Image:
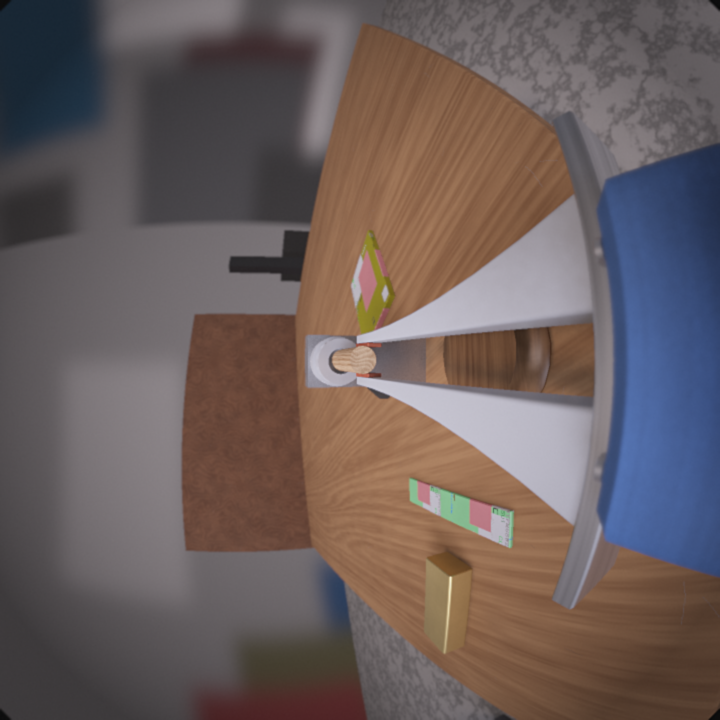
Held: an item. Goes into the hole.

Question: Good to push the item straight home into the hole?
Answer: Yes. It's lined up and straight, so push it straight in.

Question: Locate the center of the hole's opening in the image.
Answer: (340, 361)

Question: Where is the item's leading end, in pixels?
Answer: (343, 360)

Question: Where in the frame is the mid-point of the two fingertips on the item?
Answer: (362, 359)

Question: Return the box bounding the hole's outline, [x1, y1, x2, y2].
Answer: [328, 348, 353, 374]

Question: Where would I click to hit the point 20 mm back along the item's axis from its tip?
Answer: (351, 360)

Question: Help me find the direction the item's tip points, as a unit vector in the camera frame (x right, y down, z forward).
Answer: [-0.28, 0.00, 0.96]

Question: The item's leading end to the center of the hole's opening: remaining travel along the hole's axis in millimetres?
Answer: Hard to tell when looking along the axis: roughly 0 to 14 mm. A look from the side would help.
